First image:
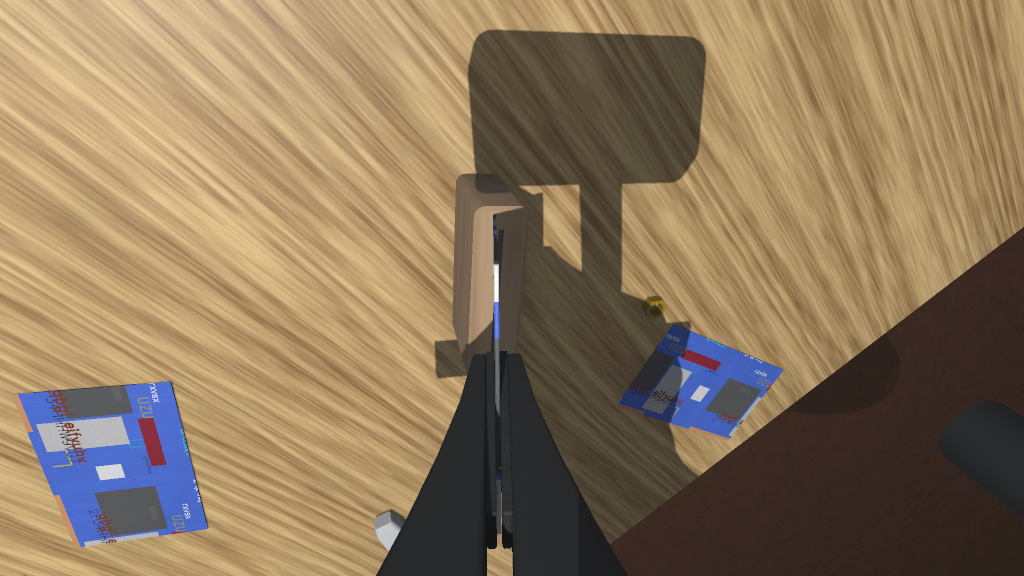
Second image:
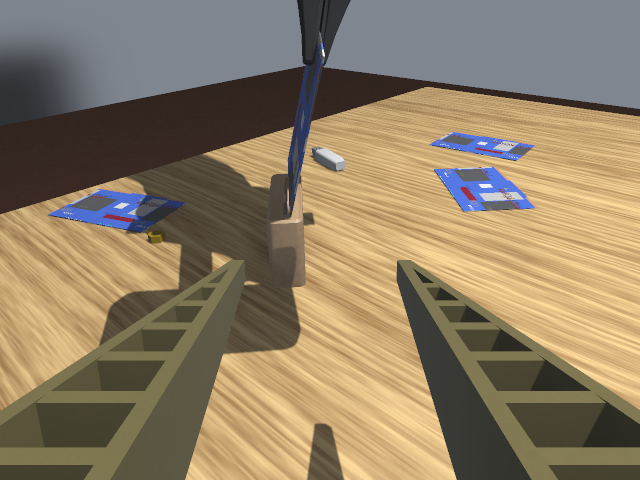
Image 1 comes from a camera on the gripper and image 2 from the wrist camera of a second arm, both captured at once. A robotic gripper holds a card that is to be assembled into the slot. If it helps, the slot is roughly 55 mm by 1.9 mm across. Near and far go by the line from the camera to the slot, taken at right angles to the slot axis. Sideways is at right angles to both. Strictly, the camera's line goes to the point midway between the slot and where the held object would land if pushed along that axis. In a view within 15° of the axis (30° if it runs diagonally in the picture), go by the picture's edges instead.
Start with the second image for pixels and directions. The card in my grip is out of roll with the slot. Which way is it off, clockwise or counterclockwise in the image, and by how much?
Counterclockwise, by 2°.

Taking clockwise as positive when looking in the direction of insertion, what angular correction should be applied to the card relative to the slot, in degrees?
2°

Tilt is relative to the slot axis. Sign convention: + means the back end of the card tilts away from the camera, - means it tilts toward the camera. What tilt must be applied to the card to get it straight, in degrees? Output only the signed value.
+14

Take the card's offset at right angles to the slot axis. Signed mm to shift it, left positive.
2.2 mm

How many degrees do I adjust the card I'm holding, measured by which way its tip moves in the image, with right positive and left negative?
12°

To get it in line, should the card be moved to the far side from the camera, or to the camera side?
To the far side from the camera, 7.0 mm.

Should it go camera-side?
No.
